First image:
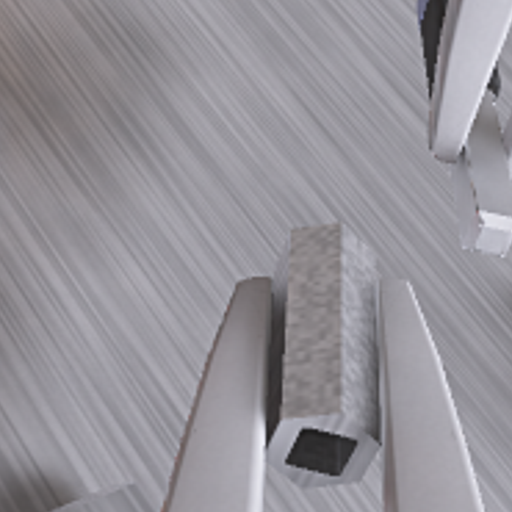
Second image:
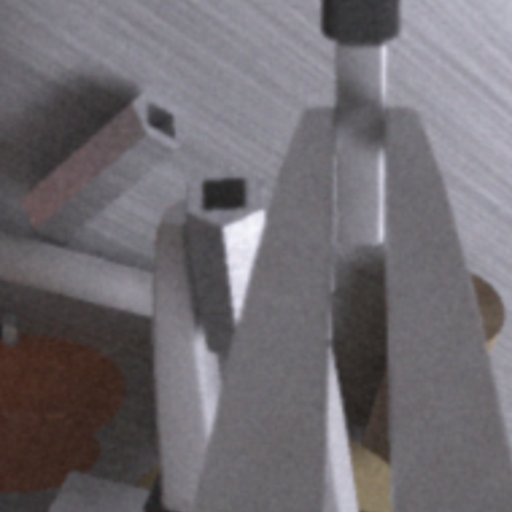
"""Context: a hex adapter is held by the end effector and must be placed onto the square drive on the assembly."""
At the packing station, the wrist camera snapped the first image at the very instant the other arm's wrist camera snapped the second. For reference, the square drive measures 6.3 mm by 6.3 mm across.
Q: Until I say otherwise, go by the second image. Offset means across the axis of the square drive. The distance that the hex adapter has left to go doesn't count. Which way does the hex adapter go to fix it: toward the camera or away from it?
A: Toward the camera, 10.3 mm.
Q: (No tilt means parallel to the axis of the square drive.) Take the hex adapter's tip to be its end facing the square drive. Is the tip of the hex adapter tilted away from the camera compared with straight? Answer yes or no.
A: no
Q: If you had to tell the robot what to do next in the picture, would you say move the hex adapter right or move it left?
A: I'd say move it right.
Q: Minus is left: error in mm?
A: -19.8 mm
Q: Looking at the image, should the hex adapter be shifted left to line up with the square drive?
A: No
